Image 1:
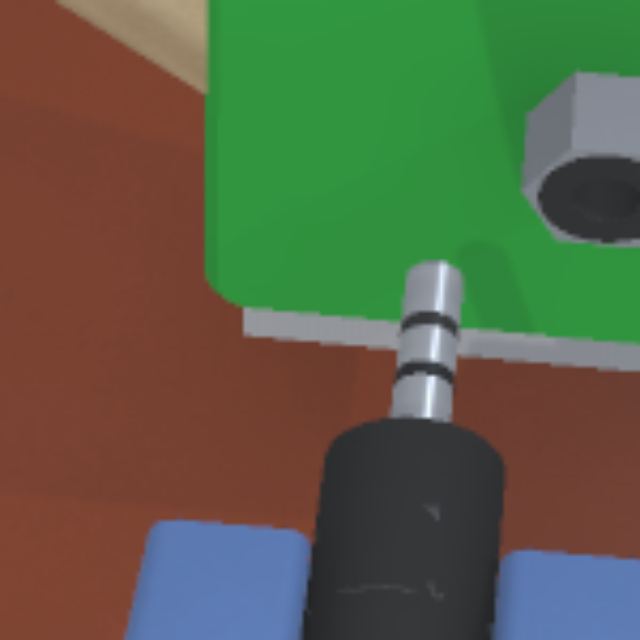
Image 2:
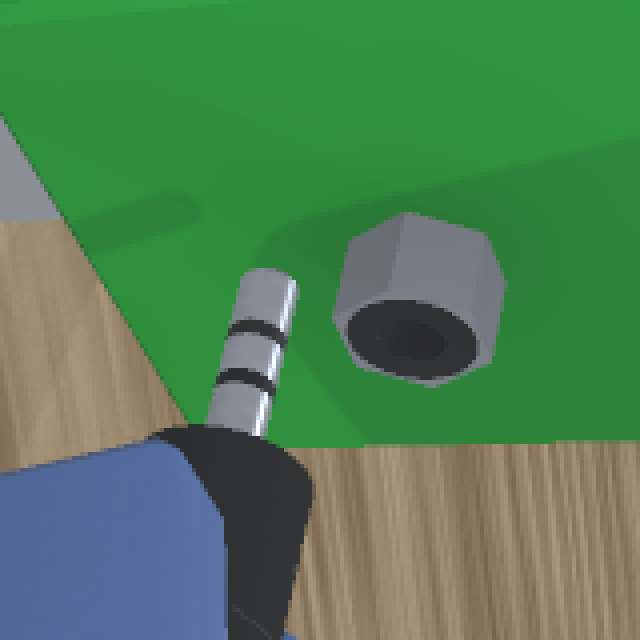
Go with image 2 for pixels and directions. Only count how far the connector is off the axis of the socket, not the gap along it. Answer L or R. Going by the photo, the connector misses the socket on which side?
L
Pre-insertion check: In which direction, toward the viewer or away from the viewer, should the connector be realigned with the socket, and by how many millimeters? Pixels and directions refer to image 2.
Away from the viewer, 7 mm
